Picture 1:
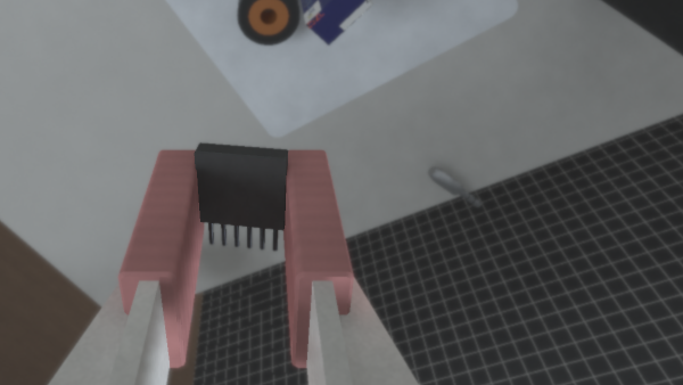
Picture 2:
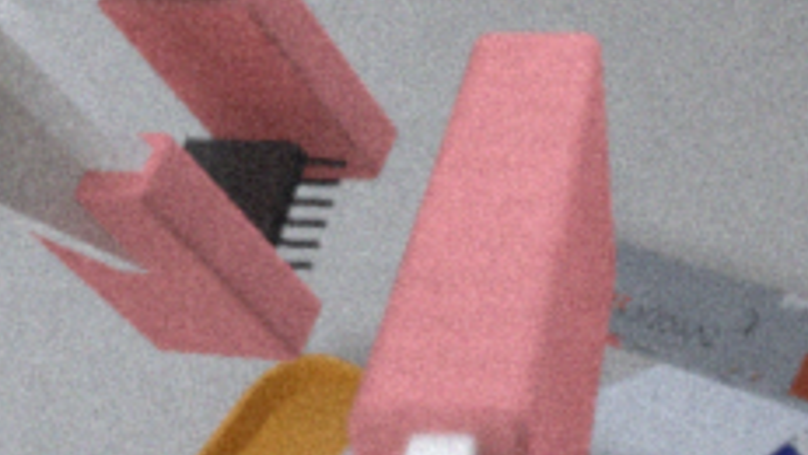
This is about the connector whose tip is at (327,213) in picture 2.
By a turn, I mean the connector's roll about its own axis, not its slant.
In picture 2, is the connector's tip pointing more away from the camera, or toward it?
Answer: Toward

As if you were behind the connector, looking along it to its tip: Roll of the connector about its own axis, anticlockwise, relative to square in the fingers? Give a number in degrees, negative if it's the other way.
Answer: -9
